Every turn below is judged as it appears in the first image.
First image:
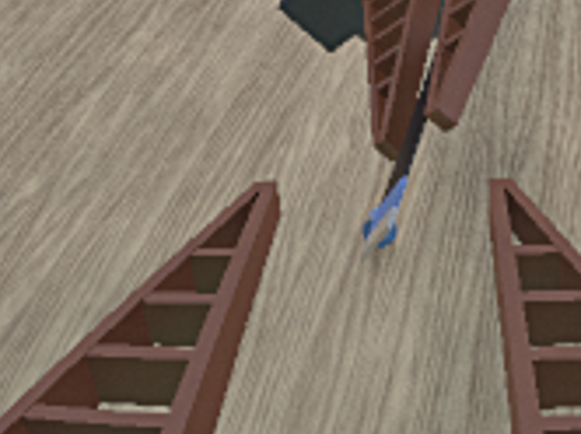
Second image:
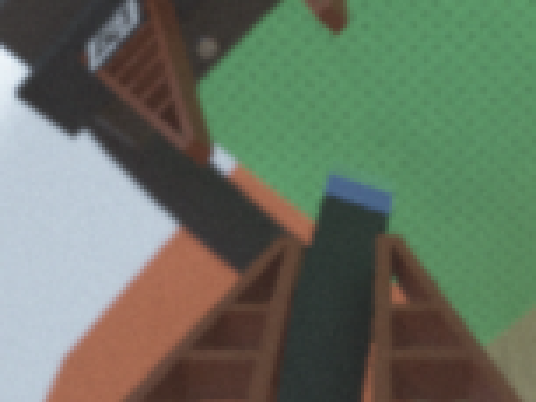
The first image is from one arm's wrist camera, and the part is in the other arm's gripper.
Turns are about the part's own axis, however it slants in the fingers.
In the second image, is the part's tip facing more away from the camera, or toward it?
Away

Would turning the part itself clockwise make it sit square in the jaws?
Yes
